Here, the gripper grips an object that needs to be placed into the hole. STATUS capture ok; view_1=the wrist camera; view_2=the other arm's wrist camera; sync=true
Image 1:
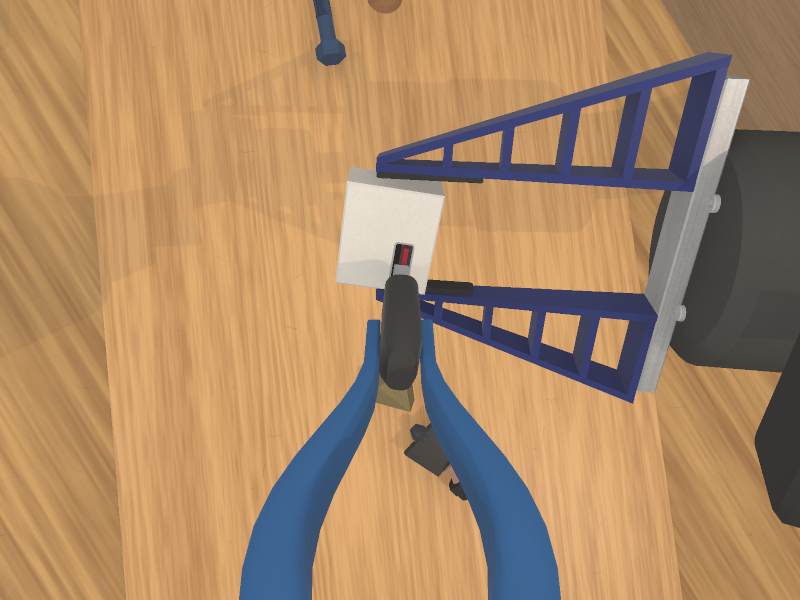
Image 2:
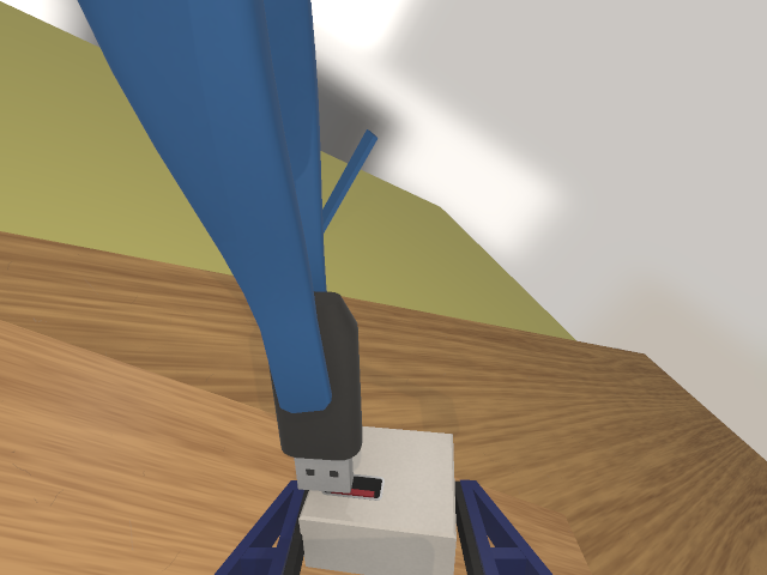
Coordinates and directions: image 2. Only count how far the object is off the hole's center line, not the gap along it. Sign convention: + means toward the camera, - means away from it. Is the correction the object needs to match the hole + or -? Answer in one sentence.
The correction is +.
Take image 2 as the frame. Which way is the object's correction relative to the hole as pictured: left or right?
Right
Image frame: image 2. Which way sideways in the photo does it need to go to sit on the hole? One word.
right
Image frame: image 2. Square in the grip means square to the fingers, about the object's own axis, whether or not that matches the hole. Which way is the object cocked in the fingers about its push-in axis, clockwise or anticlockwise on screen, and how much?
clockwise, 7°
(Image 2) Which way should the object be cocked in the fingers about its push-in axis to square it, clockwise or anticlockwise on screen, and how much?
anticlockwise, 7°
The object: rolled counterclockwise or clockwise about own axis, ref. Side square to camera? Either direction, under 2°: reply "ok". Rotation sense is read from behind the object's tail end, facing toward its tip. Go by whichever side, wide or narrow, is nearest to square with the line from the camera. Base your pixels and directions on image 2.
Clockwise
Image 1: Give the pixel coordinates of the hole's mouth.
[401, 263]
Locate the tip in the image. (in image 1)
[399, 282]
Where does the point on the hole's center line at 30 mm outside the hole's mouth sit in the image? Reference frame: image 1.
[403, 312]
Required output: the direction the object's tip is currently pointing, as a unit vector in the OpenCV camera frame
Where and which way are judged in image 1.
[-0.01, -0.48, 0.88]
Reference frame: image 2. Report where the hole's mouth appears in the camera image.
[353, 485]
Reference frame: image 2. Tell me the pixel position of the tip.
[326, 483]
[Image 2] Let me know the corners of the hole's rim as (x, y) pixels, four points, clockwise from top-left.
[329, 473], [382, 479], [379, 498], [323, 492]
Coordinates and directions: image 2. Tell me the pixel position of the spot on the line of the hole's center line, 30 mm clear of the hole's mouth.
[346, 376]
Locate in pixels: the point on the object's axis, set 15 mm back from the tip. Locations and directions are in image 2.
[321, 432]
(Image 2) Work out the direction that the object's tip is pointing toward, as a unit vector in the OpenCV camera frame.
[0.01, 0.92, 0.38]
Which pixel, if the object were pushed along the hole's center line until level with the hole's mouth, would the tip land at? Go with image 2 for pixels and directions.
[326, 484]
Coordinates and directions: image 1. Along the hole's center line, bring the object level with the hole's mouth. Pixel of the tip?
[399, 281]
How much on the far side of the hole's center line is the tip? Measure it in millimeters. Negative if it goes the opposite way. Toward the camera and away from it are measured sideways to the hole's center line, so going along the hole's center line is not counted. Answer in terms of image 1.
6.2
